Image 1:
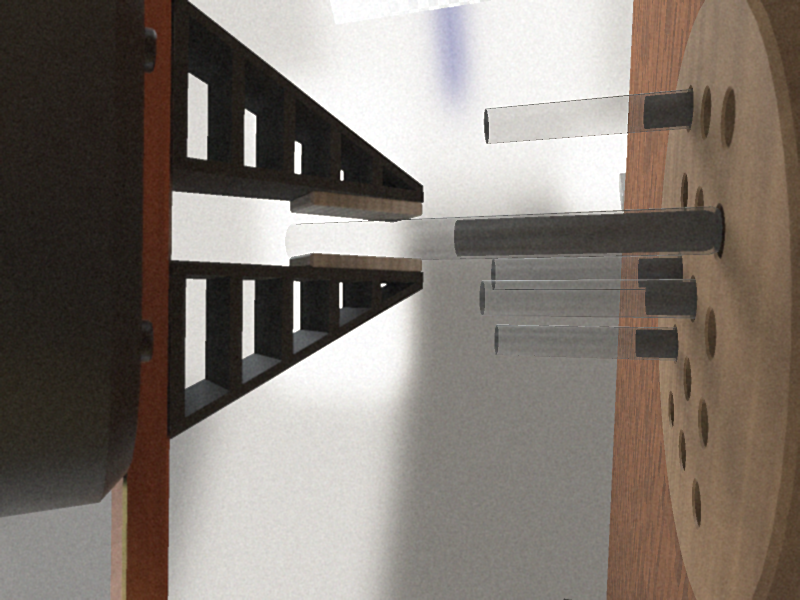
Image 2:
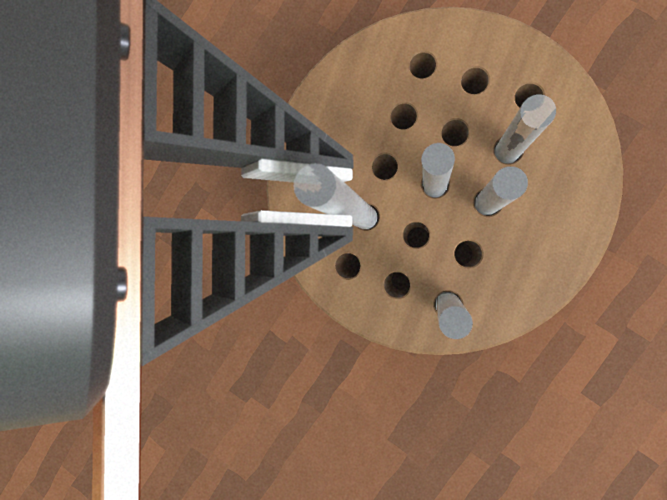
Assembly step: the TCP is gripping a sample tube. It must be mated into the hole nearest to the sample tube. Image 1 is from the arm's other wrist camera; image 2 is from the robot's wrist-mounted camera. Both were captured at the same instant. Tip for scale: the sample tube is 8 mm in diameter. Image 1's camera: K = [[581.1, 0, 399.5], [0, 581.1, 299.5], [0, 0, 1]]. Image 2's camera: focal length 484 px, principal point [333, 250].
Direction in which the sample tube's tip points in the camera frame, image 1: [0.95, 0.00, -0.30]
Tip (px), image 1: [717, 230]
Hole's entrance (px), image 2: [366, 216]
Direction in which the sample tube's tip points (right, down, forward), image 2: [0.19, 0.01, 0.98]
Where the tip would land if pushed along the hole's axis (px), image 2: [365, 217]
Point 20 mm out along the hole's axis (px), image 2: [357, 211]
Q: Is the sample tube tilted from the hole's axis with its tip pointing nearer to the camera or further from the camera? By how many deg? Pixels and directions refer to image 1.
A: 0.3° nearer
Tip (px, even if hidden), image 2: [365, 217]
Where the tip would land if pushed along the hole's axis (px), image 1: [718, 230]
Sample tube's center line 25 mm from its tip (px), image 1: [560, 235]
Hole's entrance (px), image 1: [718, 232]
